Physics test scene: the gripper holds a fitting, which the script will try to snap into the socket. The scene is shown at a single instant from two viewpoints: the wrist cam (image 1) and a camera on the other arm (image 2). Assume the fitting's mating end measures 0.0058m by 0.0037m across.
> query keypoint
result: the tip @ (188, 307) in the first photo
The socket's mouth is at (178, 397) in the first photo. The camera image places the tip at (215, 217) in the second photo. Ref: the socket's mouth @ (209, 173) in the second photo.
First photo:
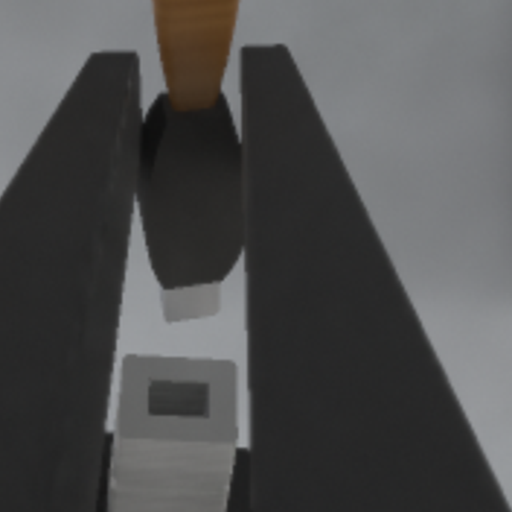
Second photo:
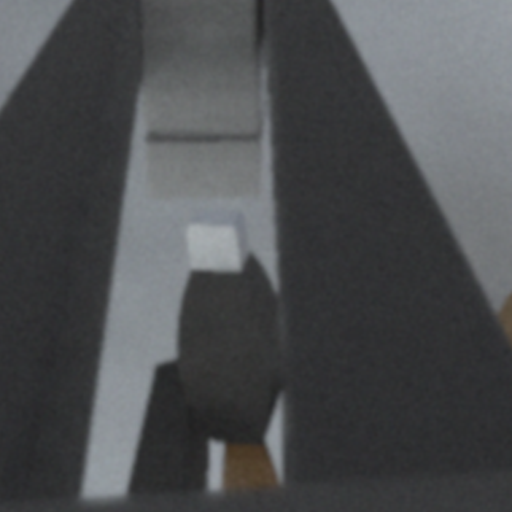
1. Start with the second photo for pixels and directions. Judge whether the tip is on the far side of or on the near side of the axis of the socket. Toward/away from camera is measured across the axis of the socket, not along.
far side

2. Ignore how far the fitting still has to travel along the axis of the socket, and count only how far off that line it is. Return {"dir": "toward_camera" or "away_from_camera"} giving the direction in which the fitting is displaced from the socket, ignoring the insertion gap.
{"dir": "away_from_camera"}
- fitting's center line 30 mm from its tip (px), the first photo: (194, 74)

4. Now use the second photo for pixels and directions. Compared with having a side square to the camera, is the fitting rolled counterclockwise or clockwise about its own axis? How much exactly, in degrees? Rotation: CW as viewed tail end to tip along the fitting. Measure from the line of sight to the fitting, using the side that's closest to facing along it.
counterclockwise, 21°
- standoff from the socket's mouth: 8 mm
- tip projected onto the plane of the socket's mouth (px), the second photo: (212, 152)

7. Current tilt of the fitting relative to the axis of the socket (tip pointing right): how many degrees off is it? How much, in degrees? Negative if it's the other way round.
-5

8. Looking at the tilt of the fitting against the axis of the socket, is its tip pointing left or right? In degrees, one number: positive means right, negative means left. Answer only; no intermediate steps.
-5

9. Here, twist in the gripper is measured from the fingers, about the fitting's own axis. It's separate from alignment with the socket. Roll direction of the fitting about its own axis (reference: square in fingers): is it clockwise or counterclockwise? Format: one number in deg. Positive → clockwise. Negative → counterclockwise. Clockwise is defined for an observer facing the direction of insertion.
-11
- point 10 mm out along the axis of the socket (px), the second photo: (213, 259)
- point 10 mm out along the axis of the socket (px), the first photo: (188, 327)
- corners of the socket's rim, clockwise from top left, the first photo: (149, 379), (208, 382), (208, 416), (147, 413)
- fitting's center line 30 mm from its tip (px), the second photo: (247, 457)

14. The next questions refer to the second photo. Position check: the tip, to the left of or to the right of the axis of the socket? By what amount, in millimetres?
0 mm

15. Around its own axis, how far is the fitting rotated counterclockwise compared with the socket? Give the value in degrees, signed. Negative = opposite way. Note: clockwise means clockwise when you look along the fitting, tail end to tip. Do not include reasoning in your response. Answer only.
11

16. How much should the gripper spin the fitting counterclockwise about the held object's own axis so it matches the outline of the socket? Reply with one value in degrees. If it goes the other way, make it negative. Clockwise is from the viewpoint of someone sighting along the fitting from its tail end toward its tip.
-11
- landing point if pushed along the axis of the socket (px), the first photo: (181, 361)

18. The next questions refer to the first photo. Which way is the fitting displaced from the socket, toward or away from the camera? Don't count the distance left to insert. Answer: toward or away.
away

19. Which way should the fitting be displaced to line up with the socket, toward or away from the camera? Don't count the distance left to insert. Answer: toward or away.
toward
